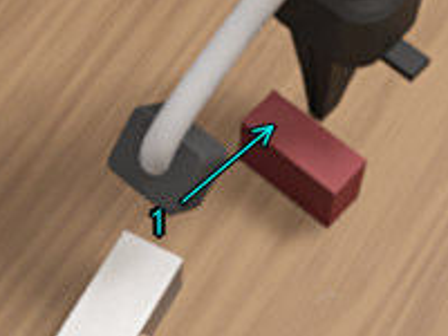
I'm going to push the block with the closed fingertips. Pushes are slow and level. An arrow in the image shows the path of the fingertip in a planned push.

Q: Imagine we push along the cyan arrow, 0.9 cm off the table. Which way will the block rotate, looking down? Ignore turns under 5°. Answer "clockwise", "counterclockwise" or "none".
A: clockwise
